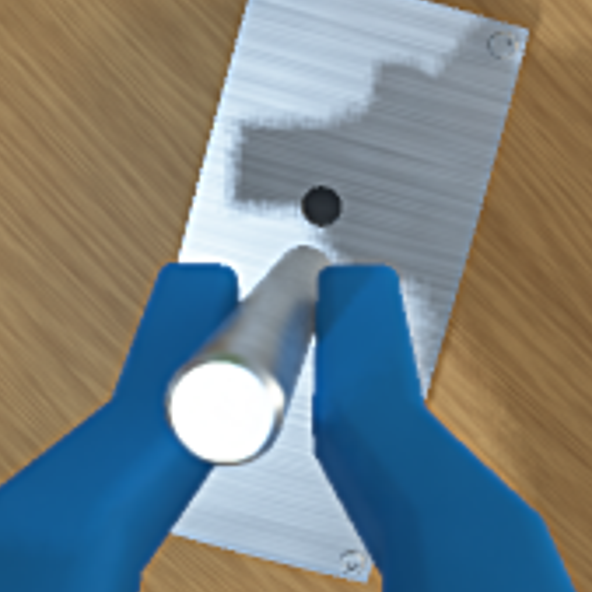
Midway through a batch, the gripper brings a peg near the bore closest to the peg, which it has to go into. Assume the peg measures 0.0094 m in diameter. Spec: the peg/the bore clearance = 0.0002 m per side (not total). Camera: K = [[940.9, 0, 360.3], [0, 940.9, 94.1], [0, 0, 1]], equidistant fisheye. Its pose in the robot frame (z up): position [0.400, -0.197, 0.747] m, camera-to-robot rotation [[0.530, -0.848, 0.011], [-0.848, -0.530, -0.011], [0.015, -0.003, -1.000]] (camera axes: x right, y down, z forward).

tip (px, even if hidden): (304, 273)
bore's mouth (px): (321, 206)
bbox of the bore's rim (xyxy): [301, 186, 341, 226]
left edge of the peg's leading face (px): (281, 273)
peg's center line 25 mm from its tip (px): (290, 297)
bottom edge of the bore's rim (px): (321, 227)
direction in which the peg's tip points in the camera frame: [0.02, 0.06, 1.00]
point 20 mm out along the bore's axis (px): (319, 217)
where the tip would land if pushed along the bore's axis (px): (318, 218)
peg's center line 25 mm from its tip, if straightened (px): (296, 306)
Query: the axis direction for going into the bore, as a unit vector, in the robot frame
[0.00, 0.00, -1.00]
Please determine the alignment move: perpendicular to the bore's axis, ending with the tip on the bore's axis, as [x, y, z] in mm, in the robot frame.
[2.8, 0.7, 0.0]
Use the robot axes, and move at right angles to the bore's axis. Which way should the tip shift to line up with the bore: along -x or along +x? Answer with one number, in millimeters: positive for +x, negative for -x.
3
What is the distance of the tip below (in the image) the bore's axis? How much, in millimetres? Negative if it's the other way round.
3
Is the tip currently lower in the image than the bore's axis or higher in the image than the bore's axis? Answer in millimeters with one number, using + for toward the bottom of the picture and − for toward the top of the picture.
3
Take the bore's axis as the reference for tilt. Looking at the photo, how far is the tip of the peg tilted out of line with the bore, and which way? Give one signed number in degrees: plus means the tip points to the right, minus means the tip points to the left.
1.9°
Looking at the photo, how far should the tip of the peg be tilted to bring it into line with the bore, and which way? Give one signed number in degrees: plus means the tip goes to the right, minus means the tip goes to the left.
-1.9°
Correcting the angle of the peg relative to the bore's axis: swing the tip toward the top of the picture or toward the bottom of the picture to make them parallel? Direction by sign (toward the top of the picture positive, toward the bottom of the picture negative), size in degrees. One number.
3.1
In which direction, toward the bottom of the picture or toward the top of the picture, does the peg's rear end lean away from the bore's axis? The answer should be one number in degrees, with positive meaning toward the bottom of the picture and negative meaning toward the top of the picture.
-3.1
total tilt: 3.6 deg
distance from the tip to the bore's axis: 3 mm
